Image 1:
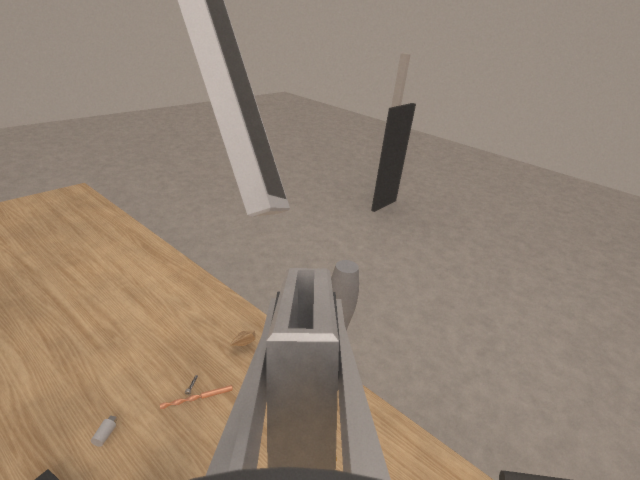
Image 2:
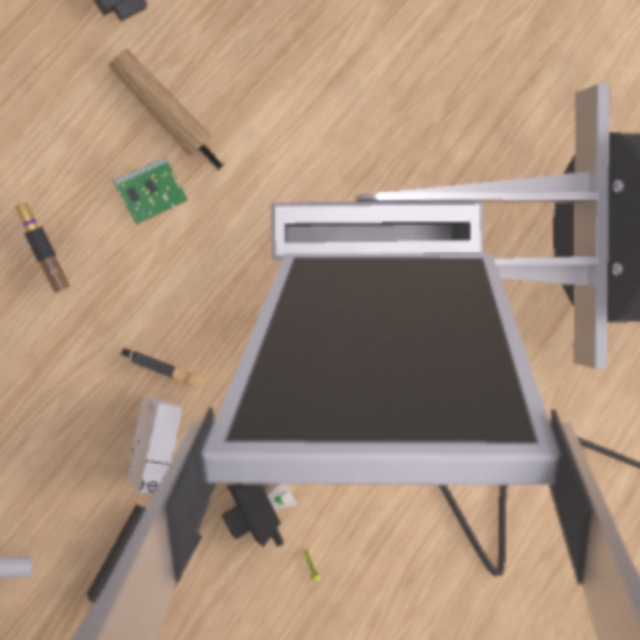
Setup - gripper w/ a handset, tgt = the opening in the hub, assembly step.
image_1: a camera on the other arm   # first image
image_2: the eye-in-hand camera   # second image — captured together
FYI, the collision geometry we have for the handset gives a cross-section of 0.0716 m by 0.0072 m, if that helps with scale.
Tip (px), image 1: (274, 212)
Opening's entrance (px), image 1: (304, 292)
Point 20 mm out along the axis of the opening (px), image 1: (304, 243)
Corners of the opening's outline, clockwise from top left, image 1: (298, 269), (314, 270), (313, 328), (287, 328)
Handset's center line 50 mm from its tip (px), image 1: (233, 84)
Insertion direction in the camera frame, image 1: [-0.02, 0.98, 0.18]
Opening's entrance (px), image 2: (378, 231)
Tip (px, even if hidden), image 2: (388, 262)
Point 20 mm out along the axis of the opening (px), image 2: (383, 230)
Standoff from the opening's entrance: 32 mm
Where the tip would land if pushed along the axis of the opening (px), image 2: (380, 262)
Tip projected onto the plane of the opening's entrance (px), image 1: (274, 293)
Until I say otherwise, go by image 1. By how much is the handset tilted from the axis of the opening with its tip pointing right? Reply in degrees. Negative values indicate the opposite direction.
18
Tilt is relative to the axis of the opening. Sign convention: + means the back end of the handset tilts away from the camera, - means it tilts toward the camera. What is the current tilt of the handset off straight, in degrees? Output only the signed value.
+8
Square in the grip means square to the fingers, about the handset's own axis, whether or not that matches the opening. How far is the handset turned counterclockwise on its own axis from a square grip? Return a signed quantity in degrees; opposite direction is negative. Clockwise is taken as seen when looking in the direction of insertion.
0
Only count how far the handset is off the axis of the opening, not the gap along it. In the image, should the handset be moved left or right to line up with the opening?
Right
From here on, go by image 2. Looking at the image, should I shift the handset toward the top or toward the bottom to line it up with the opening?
Shift it toward the top of the image.
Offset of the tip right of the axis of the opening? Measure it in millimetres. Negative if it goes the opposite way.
1
